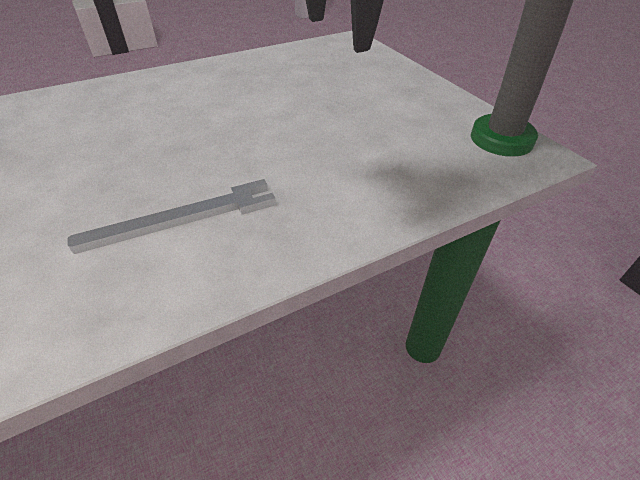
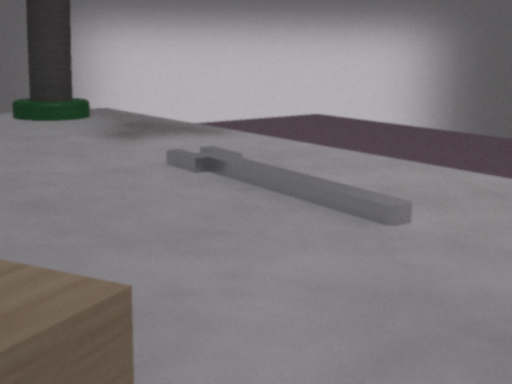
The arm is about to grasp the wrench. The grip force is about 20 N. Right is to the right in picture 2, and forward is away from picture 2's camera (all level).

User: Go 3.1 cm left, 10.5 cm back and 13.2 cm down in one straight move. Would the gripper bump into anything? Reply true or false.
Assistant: false
